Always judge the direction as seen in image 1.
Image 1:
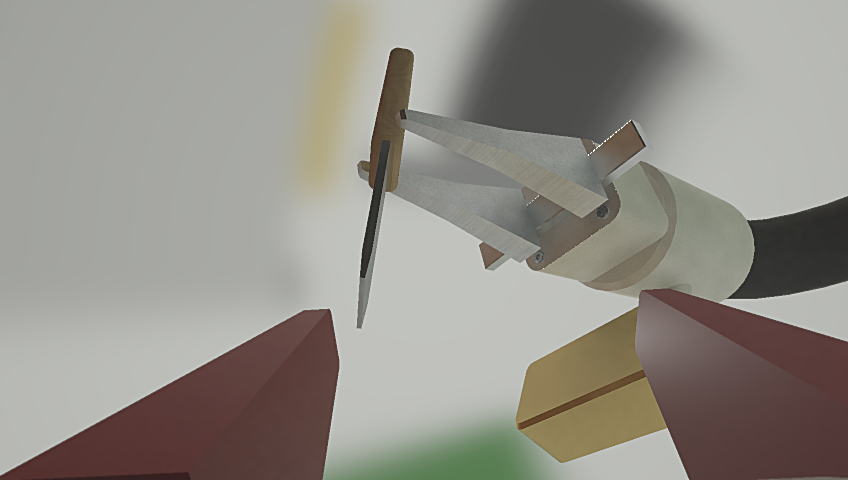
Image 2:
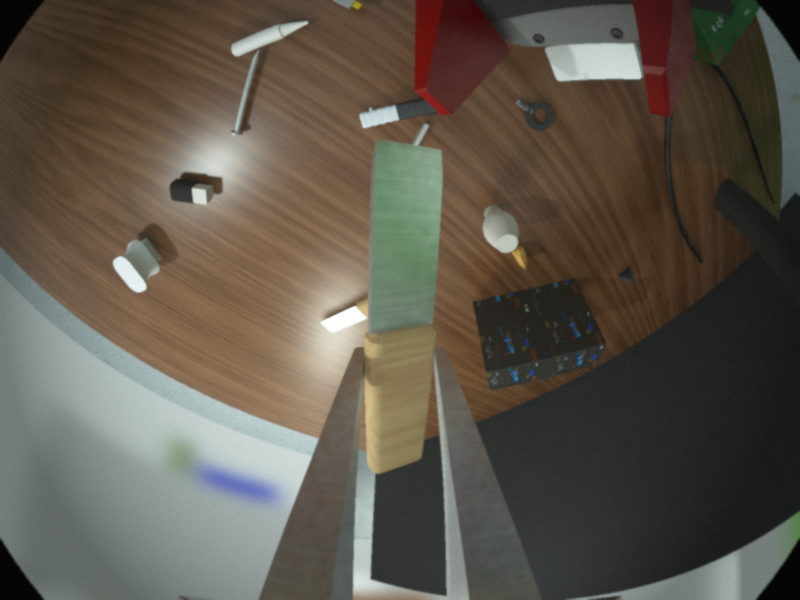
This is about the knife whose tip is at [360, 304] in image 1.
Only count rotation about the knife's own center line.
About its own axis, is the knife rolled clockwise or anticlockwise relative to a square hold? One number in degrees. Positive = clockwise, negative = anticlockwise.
-27
